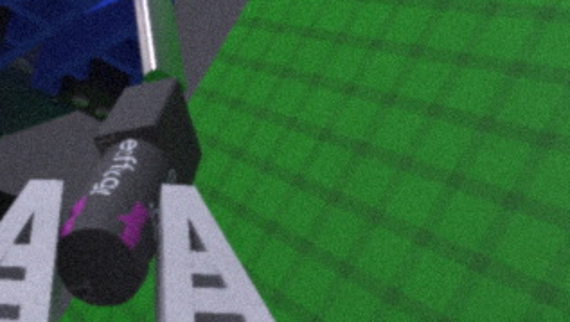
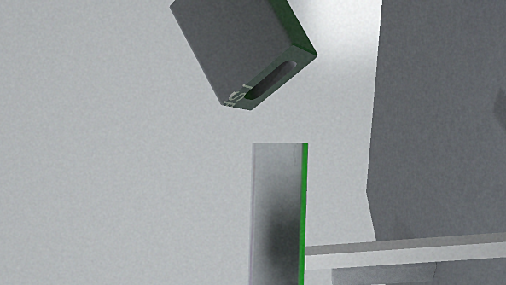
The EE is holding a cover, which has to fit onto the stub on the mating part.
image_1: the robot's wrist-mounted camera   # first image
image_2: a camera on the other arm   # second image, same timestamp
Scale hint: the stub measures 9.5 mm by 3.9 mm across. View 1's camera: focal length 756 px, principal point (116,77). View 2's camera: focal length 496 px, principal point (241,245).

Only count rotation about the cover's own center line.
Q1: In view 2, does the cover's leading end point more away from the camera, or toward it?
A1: Toward
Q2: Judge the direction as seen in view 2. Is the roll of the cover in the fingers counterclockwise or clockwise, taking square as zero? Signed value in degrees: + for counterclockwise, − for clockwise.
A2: -21.0
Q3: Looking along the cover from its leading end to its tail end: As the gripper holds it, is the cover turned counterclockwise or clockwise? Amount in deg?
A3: 21.0° clockwise
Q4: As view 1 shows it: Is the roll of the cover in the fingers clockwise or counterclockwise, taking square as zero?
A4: Counterclockwise
